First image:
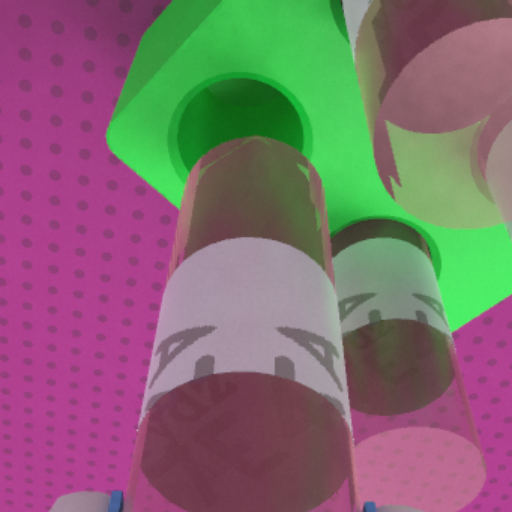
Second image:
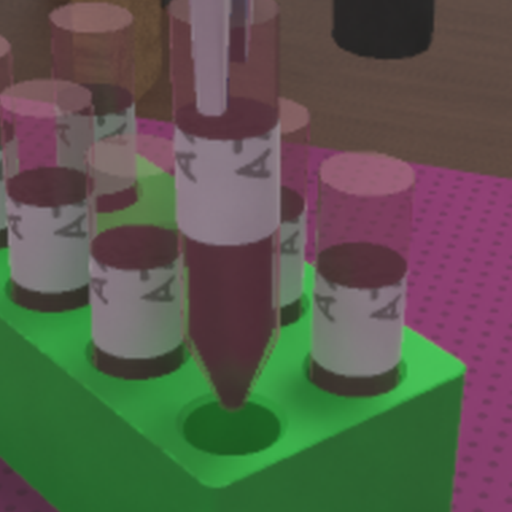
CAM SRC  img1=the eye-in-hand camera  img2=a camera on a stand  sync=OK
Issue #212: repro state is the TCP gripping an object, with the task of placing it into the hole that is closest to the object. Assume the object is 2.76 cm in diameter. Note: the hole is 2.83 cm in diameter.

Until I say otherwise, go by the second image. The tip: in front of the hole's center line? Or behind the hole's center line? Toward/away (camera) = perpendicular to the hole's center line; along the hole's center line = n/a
Behind

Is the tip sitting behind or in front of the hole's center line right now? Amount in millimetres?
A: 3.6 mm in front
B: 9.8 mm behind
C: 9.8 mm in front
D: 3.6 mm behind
D

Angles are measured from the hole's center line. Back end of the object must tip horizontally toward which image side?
Right

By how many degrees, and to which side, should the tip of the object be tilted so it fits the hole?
2° to the left
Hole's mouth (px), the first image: [240, 145]
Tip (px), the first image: [255, 151]
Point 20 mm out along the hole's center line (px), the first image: [236, 189]
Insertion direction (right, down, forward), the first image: [0.04, -0.67, 0.74]
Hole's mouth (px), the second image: [232, 422]
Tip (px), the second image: [232, 404]
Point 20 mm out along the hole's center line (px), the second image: [233, 364]
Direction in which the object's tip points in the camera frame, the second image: [-0.04, 0.86, 0.51]
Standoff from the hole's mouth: 3.6 mm
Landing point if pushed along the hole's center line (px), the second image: [232, 414]
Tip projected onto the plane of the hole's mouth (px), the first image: [256, 143]
